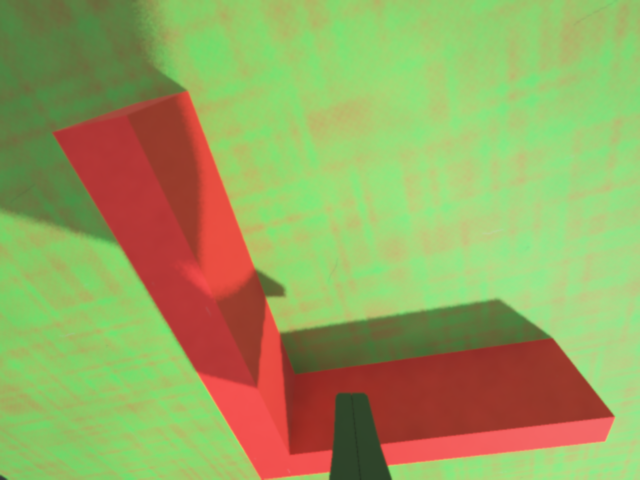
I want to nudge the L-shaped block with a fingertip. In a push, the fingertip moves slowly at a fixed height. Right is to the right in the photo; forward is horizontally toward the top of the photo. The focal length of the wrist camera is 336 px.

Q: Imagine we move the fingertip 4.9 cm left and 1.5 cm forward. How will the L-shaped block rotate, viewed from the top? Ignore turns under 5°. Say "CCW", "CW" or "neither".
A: neither

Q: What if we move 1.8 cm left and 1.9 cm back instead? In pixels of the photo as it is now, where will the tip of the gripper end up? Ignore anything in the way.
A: (296, 429)
